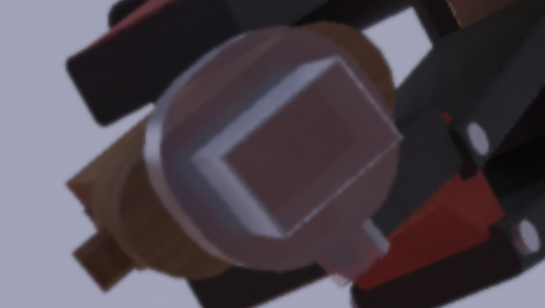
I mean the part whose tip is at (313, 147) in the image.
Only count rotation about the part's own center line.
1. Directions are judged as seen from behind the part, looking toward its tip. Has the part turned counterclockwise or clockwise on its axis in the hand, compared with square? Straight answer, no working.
clockwise
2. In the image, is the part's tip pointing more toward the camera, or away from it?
toward
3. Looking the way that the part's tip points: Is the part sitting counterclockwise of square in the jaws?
no
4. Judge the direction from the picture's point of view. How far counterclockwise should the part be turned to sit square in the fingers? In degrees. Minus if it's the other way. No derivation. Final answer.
-10.0
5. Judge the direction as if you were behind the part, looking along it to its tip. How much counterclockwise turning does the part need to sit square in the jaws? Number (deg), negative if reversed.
10.0
